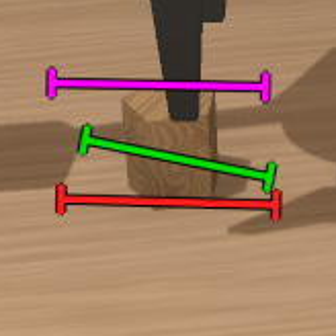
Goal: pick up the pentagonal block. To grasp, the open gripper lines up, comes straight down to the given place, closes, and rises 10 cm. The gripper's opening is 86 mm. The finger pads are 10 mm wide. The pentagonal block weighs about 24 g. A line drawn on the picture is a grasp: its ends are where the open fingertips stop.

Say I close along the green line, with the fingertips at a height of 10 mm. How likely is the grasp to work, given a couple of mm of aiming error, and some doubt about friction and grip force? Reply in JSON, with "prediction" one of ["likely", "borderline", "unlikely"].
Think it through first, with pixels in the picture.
Open fingertips: [84, 139] and [269, 177]
Way in: clear.
The fingers overlap it by 30 mm from their tips.
Width at the pads: 34 mm
Once gripped, the pads press on it about 20° from head-on.
Weight: about 24 g
Center of mass: [173, 144], 5 mm horizontally from the middle of where it's gripped
The pads can hold that.
Answer: {"prediction": "likely"}
